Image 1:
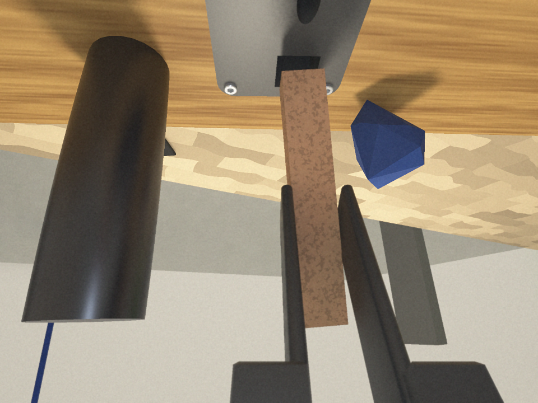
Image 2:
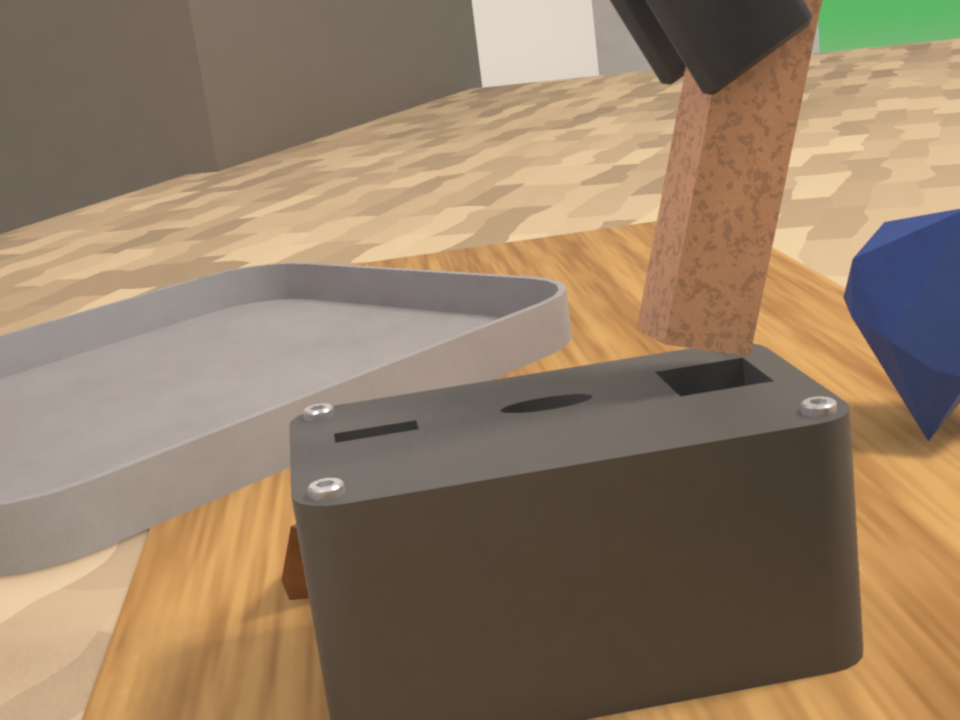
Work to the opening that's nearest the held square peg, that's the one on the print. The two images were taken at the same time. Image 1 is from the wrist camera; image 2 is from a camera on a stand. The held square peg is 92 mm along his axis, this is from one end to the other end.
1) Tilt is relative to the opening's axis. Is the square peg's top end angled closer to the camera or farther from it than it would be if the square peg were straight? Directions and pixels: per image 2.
It's angled farther from the camera.

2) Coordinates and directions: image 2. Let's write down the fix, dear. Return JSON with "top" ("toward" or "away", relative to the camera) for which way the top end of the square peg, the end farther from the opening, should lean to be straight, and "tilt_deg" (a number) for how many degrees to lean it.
{"top": "toward", "tilt_deg": 8.2}

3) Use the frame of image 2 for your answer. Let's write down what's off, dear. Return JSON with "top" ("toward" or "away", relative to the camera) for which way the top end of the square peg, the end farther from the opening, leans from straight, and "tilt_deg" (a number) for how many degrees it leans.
{"top": "away", "tilt_deg": 8.2}

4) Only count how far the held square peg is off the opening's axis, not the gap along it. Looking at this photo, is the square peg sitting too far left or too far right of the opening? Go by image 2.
It's sitting too far left.

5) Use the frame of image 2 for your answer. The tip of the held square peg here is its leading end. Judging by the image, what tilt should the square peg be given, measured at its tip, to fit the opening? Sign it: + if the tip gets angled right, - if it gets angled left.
15.6°

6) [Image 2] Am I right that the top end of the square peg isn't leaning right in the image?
No
